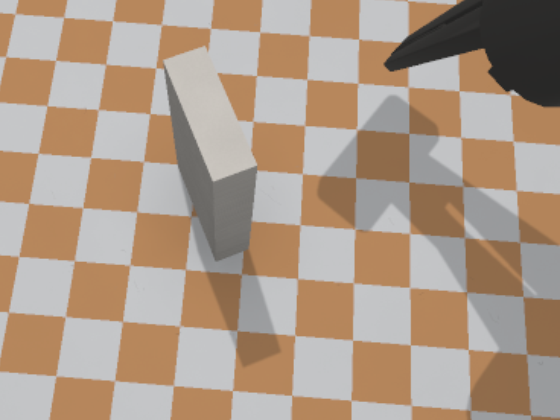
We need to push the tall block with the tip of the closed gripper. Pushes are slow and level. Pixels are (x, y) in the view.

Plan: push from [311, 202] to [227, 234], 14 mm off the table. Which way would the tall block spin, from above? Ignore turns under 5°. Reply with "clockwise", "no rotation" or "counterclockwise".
clockwise

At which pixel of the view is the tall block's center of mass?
[211, 166]

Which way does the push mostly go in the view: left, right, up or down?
left
